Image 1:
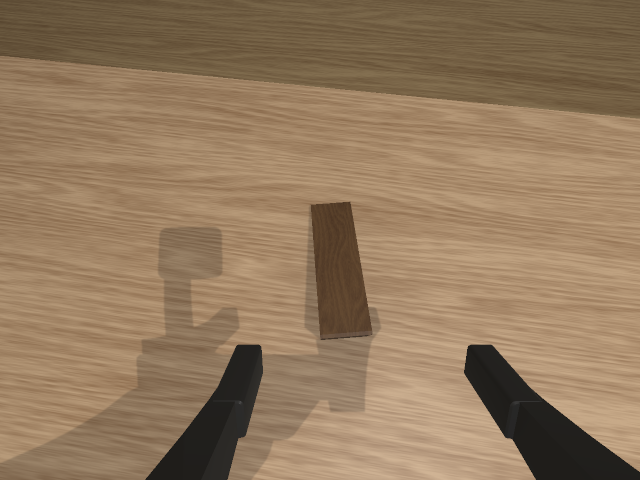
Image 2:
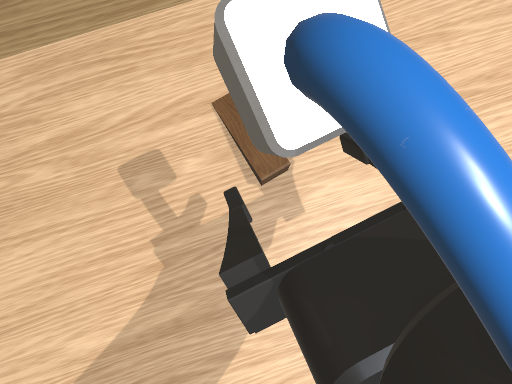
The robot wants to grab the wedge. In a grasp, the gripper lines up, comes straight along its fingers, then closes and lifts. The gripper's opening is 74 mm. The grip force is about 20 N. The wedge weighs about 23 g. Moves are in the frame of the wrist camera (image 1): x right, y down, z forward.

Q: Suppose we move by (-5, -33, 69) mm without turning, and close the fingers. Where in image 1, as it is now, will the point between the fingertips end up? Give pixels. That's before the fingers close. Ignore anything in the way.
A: (338, 258)

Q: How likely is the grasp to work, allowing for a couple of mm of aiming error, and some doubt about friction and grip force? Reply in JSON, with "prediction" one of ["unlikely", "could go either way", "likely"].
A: {"prediction": "unlikely"}

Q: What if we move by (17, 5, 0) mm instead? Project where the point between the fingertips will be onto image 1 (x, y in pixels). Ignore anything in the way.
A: (409, 372)

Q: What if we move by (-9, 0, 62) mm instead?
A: (331, 316)

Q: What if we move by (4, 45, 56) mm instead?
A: (356, 401)

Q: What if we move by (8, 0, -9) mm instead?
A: (390, 370)

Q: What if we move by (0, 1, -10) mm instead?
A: (367, 374)

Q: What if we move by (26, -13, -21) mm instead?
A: (463, 342)

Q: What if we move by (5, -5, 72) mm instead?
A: (354, 304)
